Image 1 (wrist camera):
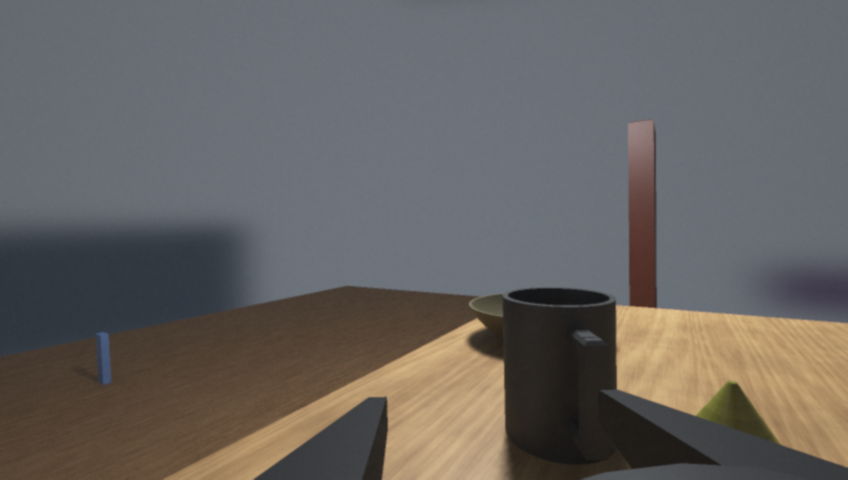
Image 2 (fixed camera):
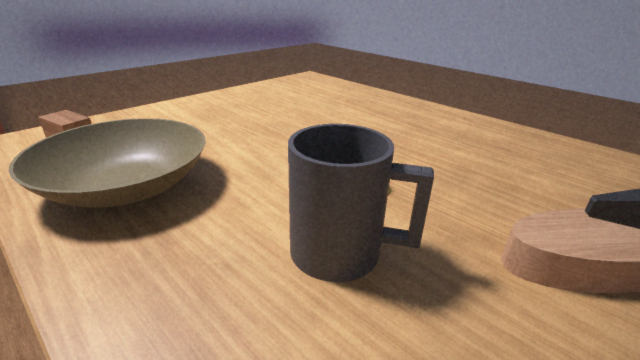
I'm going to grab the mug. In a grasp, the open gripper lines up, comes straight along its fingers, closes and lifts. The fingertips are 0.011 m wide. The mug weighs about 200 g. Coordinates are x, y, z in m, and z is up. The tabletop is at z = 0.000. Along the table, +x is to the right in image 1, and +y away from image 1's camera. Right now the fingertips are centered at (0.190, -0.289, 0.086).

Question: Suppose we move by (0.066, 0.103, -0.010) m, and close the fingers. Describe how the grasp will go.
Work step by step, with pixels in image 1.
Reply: Open fingertips: (520, 340) and (632, 337)
Their height above the table: 0.075 m
Way in: clear.
The fingers overlap it by 0.025 m from their tips.
Width at the pads: 0.012 m
Once gripped, the pads press on it head-on.
Weight: about 200 g
Center of mass: (561, 376)
The pads can hold that.
Answer: It's held firmly, and lifts cleanly.

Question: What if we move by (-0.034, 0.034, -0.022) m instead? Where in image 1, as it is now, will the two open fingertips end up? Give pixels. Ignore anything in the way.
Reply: (311, 427) and (474, 422)

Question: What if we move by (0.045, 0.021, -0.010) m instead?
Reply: (520, 408) and (698, 402)

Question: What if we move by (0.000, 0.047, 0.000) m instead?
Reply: (397, 359) and (548, 354)

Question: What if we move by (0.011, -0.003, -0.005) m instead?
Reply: (422, 431) and (638, 424)
